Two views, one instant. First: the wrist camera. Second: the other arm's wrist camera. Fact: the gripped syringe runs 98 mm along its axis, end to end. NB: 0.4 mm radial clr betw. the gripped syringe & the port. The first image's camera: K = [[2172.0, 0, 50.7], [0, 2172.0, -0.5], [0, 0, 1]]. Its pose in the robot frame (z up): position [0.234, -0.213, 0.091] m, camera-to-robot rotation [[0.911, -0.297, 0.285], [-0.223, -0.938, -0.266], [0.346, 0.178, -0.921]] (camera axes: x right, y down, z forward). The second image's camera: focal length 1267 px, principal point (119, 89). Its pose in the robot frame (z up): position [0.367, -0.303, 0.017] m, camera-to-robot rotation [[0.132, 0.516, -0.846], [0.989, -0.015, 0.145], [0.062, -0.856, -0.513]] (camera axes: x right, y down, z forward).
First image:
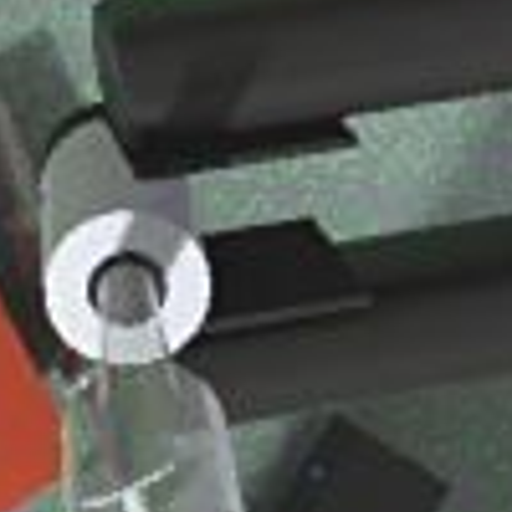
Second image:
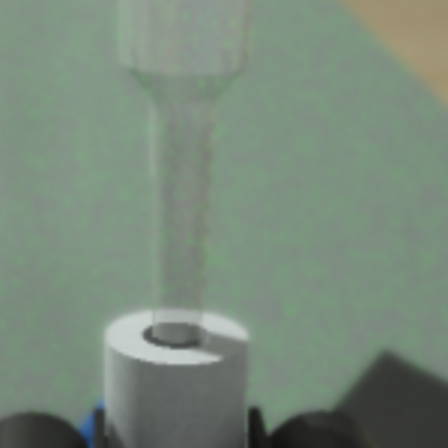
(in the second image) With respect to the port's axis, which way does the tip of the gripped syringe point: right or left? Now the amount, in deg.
0°
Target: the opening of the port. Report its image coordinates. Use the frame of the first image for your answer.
(127, 289)
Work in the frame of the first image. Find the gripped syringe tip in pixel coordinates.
(126, 289)
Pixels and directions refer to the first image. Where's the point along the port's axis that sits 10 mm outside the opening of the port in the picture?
(133, 342)
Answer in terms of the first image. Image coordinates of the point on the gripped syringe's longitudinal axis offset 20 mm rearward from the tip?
(140, 402)
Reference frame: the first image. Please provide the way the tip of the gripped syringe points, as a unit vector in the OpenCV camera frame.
[-0.01, -0.27, 0.96]
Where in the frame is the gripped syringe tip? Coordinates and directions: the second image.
(176, 333)
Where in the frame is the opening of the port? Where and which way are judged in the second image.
(176, 335)
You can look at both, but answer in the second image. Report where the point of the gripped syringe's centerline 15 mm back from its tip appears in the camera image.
(181, 173)
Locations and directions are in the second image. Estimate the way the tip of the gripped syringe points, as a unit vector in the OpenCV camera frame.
[-0.02, 0.98, 0.19]
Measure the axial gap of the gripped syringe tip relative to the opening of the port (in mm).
0.2
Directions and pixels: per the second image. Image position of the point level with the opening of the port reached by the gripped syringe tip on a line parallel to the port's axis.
(176, 335)
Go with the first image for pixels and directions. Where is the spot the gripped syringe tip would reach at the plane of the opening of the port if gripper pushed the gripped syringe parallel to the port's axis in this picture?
(126, 289)
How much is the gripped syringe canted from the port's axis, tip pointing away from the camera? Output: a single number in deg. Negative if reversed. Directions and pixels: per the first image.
0
